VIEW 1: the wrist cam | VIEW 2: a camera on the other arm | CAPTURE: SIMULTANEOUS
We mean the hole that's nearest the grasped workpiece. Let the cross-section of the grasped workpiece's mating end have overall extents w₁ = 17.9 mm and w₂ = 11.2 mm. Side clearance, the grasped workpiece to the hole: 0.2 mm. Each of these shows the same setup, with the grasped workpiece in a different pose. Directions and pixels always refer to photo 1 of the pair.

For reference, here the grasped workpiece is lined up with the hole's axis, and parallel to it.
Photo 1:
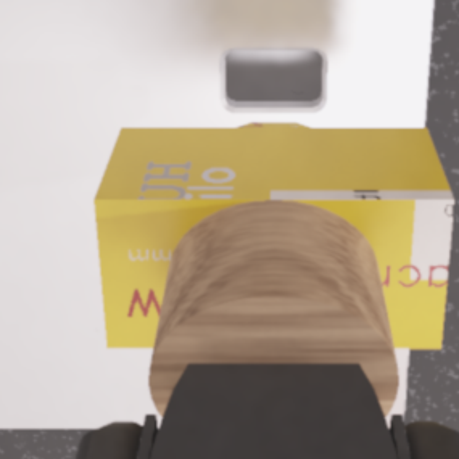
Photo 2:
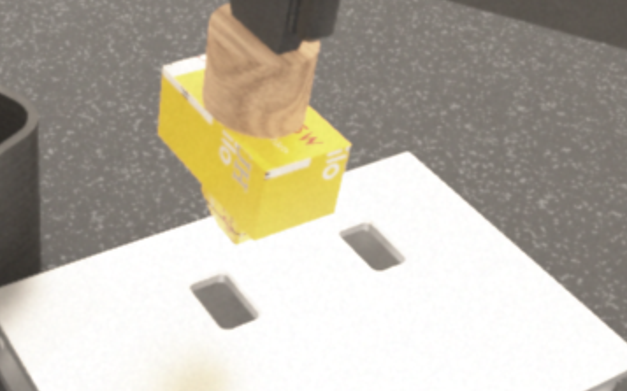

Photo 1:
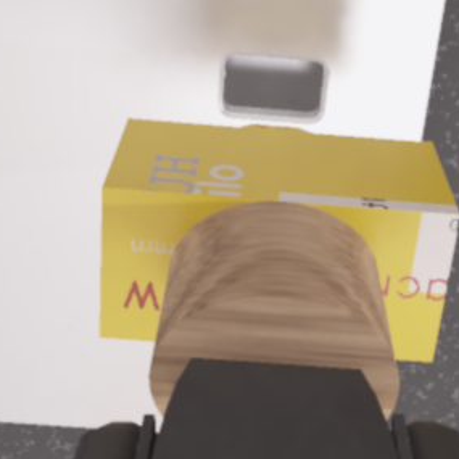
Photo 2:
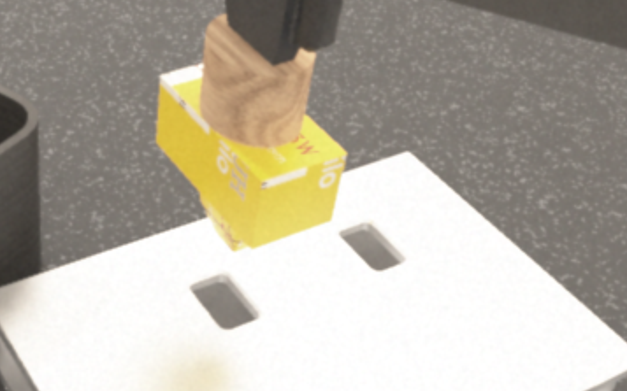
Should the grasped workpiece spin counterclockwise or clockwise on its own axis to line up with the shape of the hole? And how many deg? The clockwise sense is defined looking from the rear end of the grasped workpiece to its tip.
0°
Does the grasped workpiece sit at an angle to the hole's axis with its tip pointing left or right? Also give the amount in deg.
0°
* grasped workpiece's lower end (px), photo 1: [273, 140]
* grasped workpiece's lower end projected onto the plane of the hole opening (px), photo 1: [273, 89]

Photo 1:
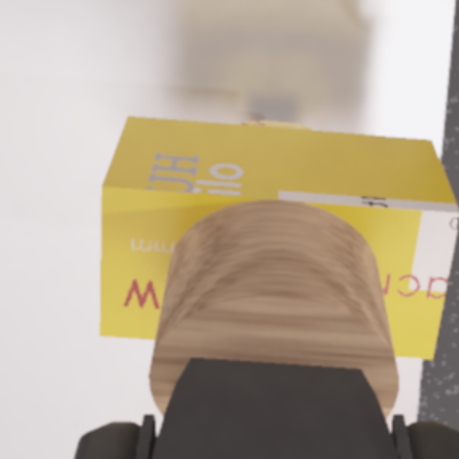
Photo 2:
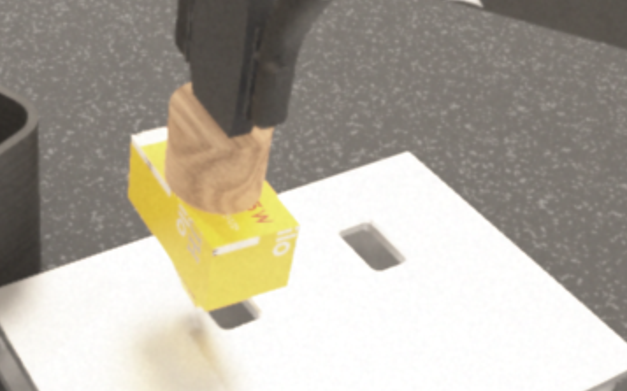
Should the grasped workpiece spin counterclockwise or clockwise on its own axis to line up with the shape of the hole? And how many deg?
counterclockwise, 4°
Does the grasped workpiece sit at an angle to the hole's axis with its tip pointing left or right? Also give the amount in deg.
0°
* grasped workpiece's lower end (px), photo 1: [274, 137]
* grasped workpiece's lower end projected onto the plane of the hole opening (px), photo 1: [273, 123]

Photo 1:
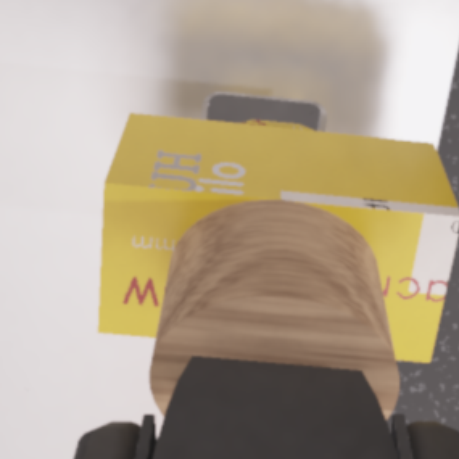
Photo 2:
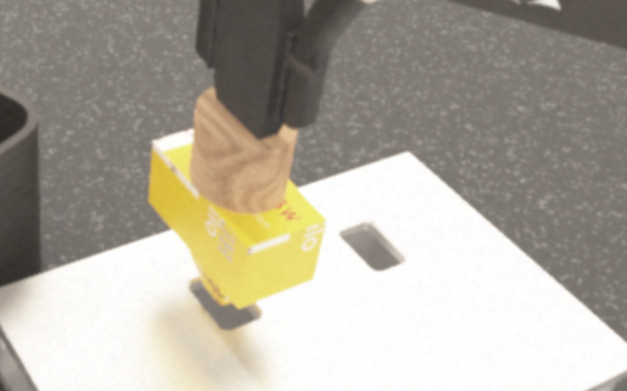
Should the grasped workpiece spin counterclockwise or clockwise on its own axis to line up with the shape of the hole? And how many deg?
0°
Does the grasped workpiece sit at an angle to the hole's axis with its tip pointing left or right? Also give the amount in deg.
0°
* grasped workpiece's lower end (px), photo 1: [274, 137]
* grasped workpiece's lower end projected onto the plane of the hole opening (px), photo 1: [274, 134]
